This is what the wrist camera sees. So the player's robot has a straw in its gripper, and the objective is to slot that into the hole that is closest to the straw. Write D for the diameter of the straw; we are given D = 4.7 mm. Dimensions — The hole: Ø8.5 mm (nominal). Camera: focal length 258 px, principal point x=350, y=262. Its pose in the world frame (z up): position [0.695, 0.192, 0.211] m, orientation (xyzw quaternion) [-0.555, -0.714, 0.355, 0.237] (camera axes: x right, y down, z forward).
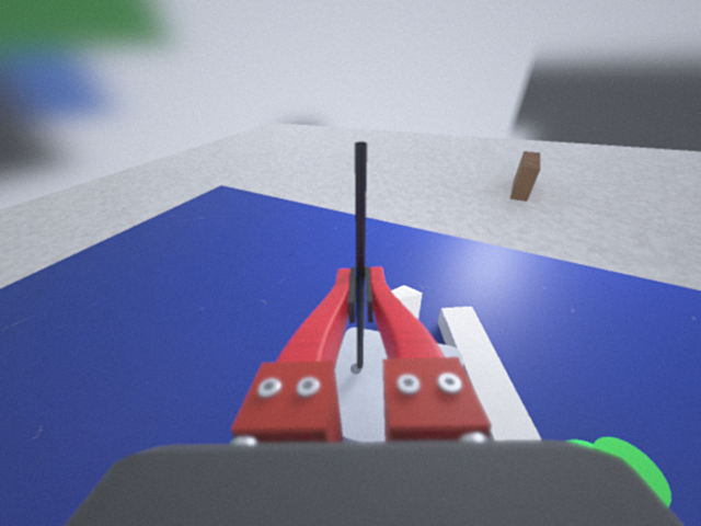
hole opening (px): x=355, y=368
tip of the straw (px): x=360, y=365
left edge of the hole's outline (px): x=350, y=369
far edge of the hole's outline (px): x=355, y=363
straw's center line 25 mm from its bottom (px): x=360, y=345
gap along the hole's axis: 3 mm
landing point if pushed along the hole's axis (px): x=360, y=368

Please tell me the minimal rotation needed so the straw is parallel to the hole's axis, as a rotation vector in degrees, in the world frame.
[2, 1, 0]

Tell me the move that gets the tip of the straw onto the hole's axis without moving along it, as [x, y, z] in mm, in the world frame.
[1.1, -2.9, 0.0]

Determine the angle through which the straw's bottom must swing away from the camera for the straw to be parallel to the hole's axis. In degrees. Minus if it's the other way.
0
